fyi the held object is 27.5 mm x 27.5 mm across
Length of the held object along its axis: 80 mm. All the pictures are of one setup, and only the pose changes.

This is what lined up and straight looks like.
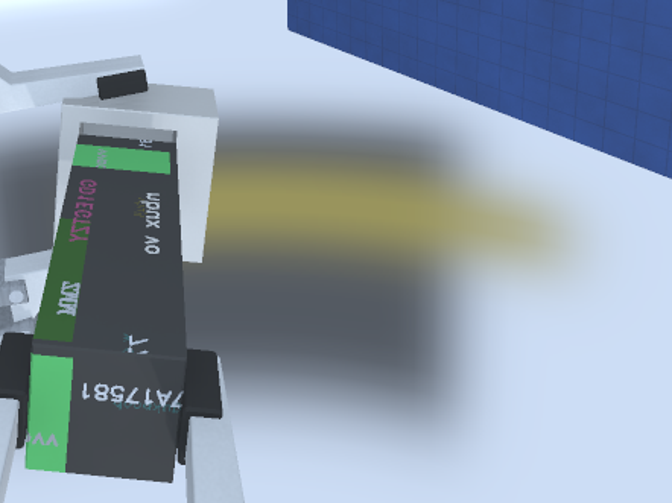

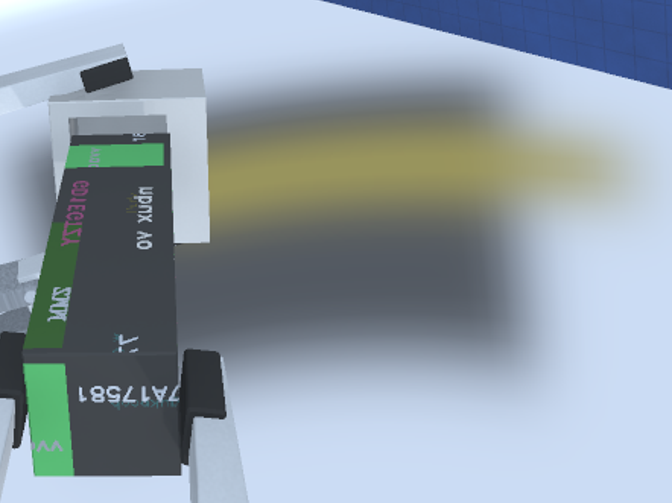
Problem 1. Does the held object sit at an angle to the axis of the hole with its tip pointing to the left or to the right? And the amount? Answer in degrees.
0°
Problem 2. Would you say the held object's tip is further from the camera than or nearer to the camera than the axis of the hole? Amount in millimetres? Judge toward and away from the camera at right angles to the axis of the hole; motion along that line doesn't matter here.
further, 2 mm
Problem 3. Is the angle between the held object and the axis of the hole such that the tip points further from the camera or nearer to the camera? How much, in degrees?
0°
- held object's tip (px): (123, 177)
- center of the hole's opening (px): (119, 160)

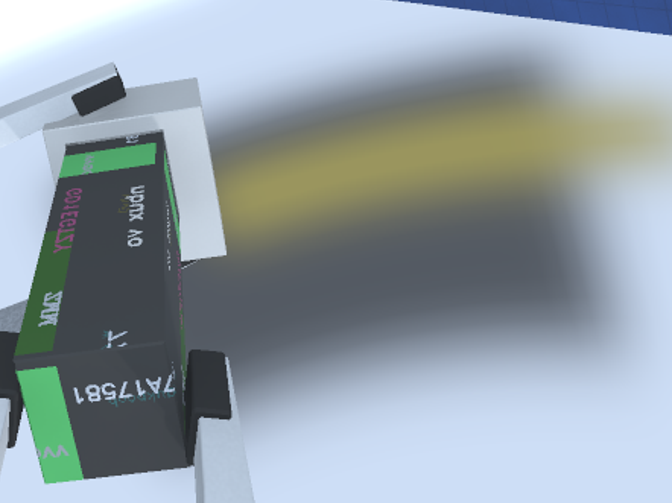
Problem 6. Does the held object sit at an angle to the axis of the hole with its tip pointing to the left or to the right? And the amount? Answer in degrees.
0°
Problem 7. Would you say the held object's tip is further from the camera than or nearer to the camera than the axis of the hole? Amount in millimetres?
0 mm
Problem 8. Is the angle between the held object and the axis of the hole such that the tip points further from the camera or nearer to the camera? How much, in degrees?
0°
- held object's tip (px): (123, 181)
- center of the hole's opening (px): (122, 181)

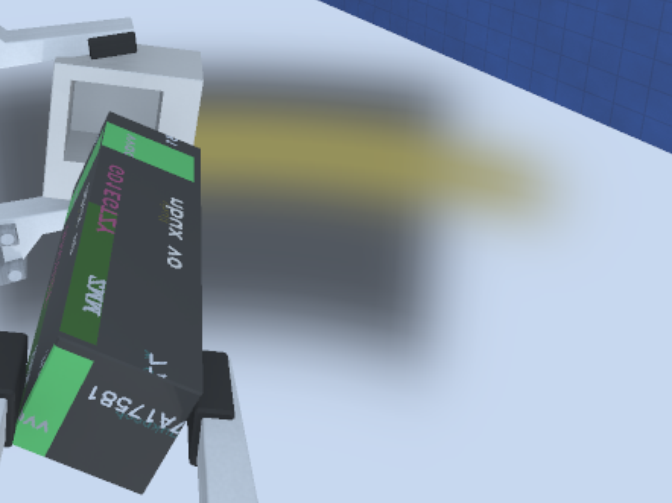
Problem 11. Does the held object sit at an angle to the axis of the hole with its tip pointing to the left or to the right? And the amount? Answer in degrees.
right, 2°
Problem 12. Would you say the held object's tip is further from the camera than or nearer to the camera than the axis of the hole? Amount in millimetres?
further, 1 mm
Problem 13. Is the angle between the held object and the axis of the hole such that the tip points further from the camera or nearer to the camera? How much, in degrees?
0°
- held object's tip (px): (136, 168)
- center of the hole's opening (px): (112, 126)

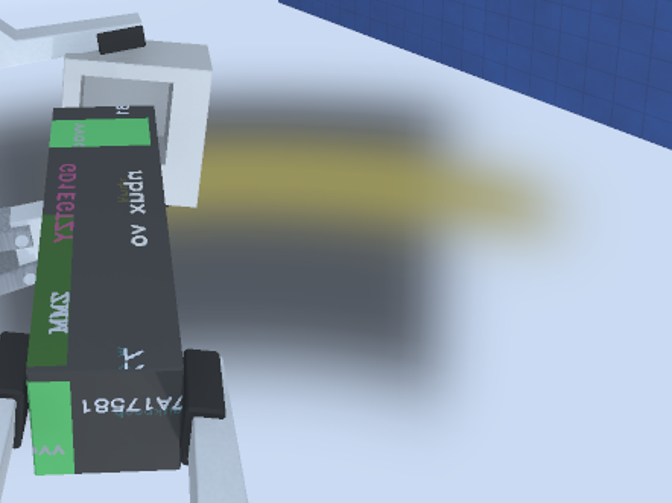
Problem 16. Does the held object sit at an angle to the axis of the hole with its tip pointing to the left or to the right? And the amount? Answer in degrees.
left, 4°
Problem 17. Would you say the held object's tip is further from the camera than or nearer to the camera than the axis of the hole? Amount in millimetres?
nearer, 3 mm
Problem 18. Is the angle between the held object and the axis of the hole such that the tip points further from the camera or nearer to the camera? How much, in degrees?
nearer, 8°
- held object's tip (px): (104, 146)
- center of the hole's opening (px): (124, 120)
